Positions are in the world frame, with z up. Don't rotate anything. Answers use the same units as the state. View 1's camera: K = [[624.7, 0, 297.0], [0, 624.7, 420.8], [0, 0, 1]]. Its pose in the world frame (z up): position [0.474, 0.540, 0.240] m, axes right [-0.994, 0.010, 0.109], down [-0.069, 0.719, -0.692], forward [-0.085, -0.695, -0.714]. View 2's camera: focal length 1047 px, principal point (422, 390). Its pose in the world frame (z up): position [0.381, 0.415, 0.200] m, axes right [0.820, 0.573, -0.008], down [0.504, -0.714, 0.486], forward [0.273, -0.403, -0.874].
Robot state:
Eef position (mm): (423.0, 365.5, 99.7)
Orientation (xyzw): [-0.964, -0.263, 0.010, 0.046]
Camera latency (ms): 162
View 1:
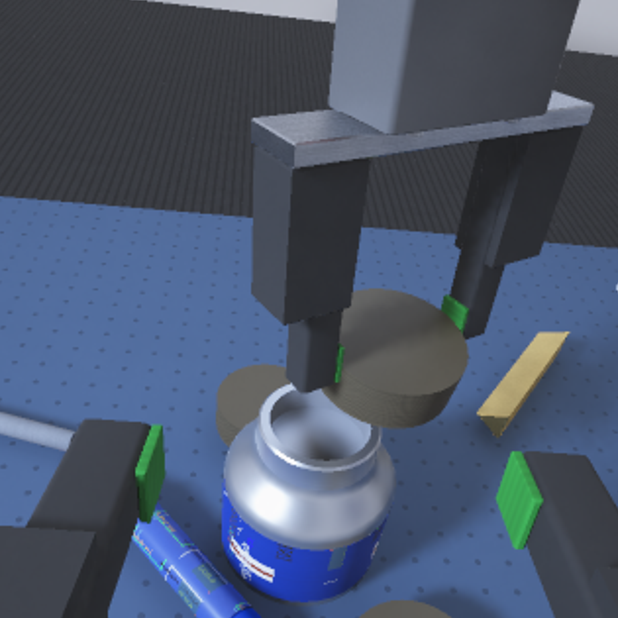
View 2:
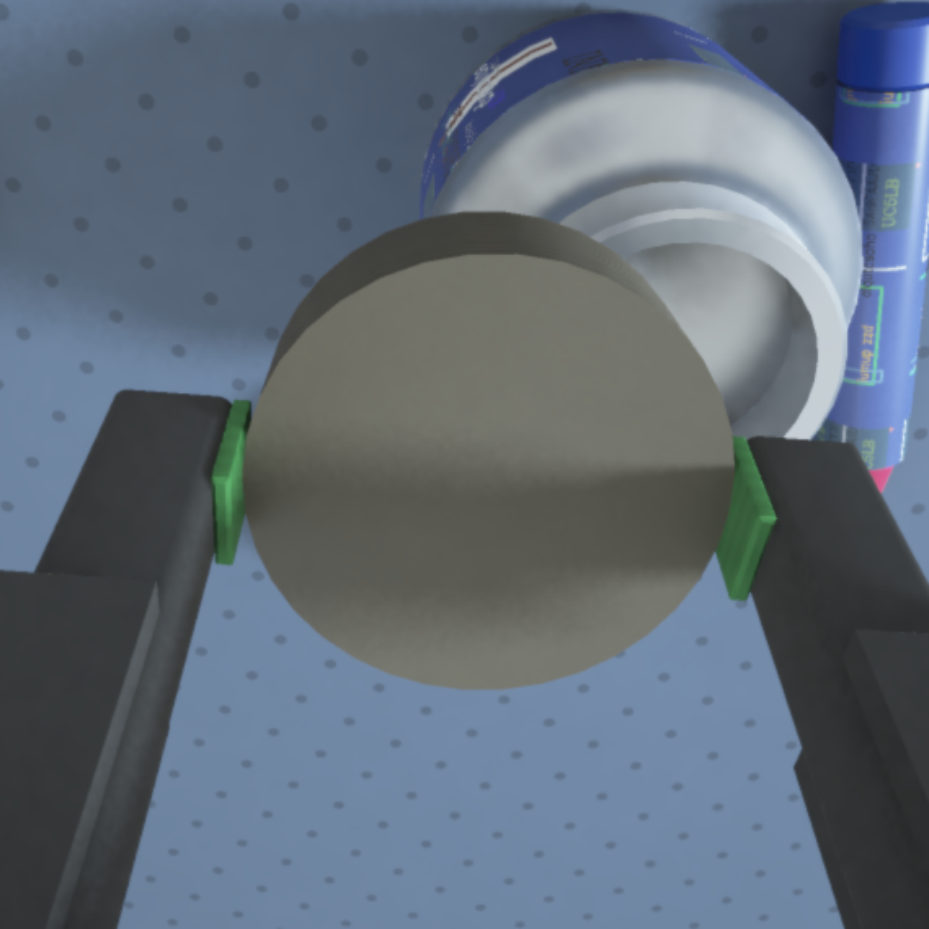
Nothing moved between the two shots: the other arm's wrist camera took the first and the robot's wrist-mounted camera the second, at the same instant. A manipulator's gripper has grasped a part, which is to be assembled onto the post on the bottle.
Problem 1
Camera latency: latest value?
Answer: 162 ms
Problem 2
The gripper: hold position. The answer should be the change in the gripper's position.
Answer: (0.0, 0.0, 0.0)
